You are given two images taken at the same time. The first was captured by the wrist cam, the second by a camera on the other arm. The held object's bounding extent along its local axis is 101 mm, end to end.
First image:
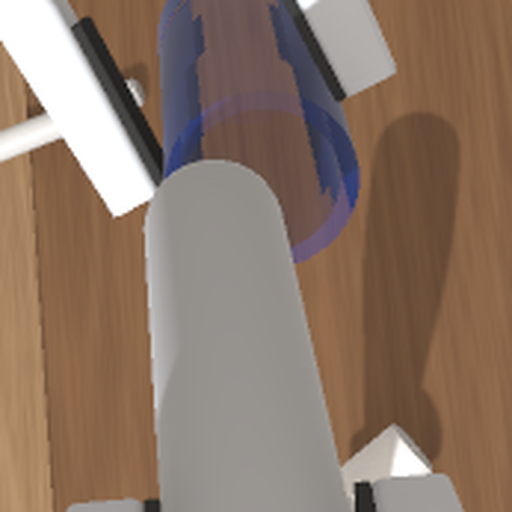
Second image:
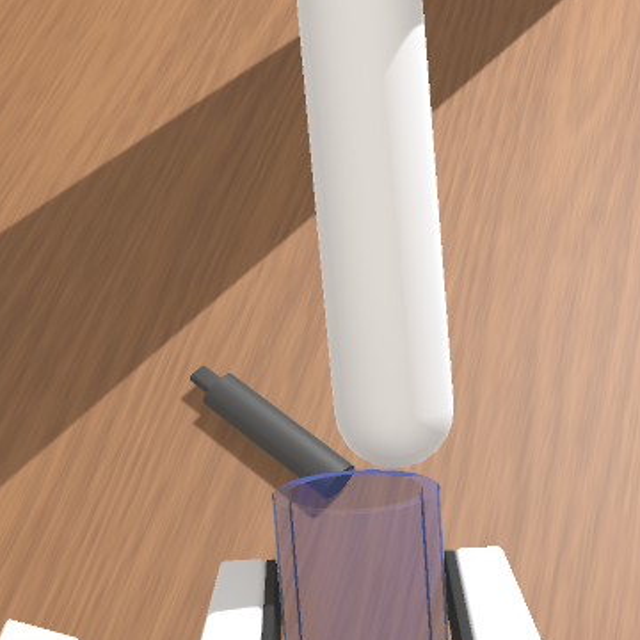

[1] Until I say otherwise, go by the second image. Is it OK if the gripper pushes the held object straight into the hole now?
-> Not yet. Move the held object 6.2 mm to the left and 1.9 mm away from the viewer. Then push it straight in.
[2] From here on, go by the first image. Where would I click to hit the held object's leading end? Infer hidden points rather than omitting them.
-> (210, 203)
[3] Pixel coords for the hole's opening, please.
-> (262, 182)
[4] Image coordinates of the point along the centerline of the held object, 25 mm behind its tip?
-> (222, 289)
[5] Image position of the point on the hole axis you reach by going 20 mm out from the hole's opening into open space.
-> (273, 248)
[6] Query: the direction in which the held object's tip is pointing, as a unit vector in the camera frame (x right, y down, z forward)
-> [0.02, -0.37, 0.93]
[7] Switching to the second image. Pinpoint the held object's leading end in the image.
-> (398, 465)
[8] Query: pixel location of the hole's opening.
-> (355, 490)
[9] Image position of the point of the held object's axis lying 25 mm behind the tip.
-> (383, 284)
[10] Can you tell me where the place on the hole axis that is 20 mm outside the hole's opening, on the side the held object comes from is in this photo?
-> (345, 349)
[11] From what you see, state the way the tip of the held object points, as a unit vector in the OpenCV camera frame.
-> [0.10, 0.98, 0.14]
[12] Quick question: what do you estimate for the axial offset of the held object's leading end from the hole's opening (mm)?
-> 3.8
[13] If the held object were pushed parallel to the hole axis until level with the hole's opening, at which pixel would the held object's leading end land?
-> (400, 491)
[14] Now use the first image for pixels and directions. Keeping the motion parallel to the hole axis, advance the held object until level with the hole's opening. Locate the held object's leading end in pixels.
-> (209, 191)
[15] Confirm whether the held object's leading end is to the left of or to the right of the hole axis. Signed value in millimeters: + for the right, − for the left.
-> -6.5
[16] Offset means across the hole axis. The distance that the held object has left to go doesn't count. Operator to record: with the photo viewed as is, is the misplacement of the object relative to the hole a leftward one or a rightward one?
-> Leftward
